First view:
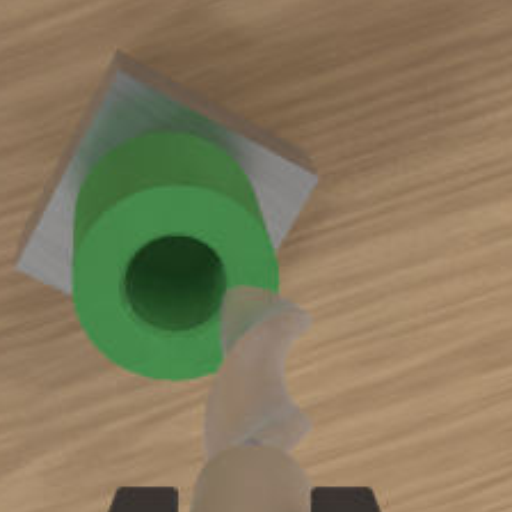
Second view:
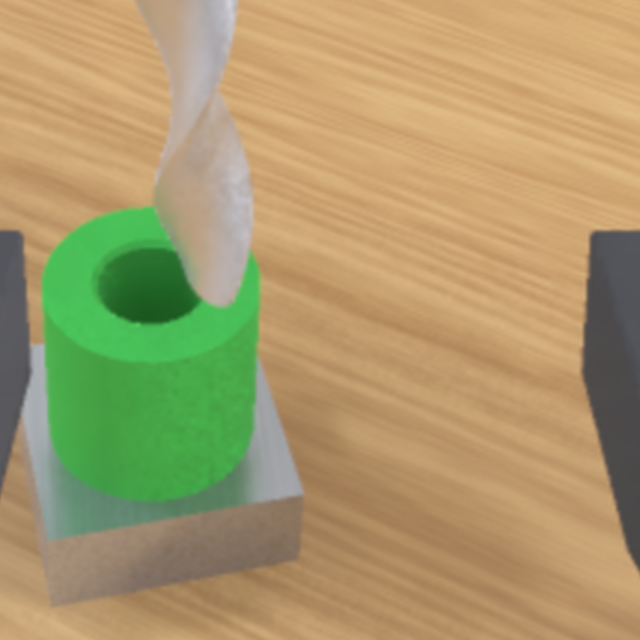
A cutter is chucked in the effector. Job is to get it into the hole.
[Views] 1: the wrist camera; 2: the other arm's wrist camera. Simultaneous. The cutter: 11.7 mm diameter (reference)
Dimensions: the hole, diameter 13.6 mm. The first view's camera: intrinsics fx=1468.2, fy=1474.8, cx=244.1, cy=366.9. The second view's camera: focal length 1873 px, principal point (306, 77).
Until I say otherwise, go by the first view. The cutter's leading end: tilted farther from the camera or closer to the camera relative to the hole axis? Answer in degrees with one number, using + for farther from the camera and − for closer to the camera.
+2
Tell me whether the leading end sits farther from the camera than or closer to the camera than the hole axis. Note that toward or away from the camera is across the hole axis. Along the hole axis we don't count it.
farther
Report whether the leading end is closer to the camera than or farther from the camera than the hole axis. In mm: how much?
farther, 2 mm
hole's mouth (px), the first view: (176, 285)
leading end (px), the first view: (266, 310)
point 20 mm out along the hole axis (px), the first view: (185, 346)
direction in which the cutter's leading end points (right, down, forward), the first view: [0.04, -0.41, 0.91]
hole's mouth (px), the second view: (151, 281)
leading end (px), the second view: (210, 277)
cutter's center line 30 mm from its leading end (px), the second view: (191, 64)
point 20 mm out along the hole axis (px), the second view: (151, 160)
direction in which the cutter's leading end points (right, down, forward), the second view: [0.04, 0.84, 0.54]
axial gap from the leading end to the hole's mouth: 9 mm
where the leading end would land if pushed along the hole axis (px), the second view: (208, 329)
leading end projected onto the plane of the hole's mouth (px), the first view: (259, 285)
